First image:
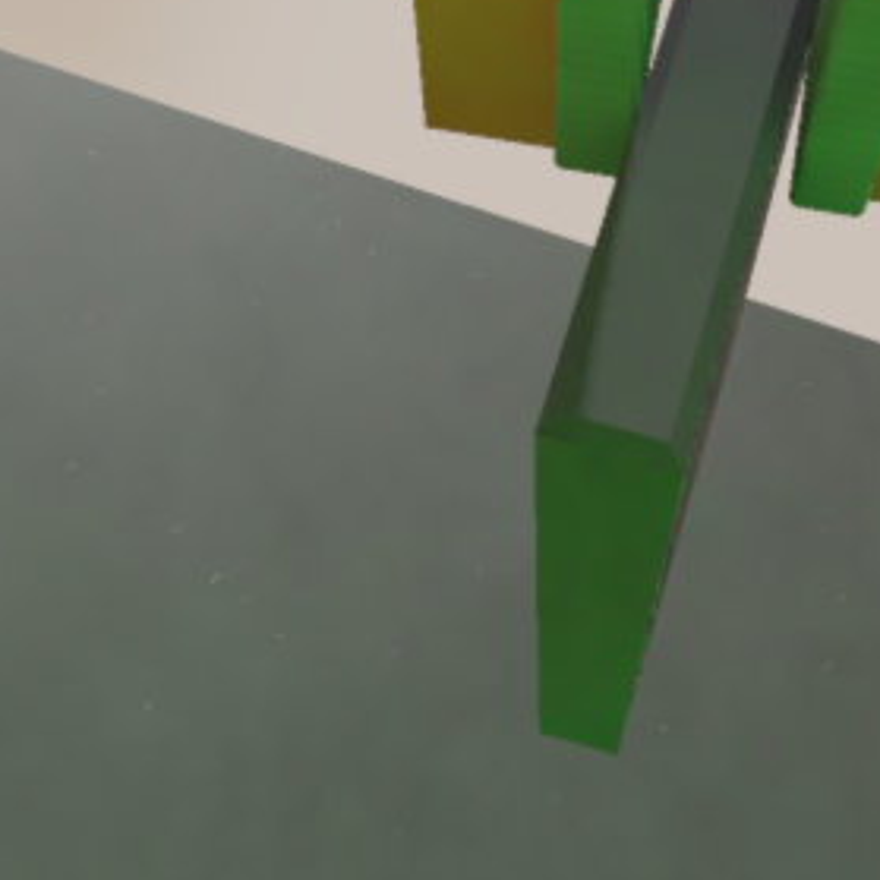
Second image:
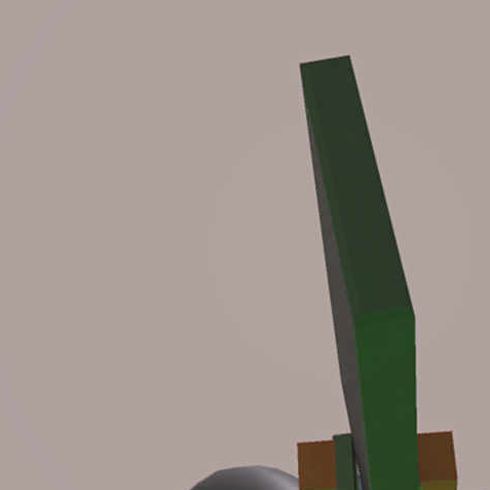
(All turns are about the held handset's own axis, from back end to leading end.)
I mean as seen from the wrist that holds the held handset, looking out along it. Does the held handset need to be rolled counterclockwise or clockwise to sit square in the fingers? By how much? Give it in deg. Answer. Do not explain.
6.8° counterclockwise
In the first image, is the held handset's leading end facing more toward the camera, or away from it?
away
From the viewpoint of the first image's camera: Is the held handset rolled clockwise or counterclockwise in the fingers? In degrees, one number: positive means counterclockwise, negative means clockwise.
-6.8
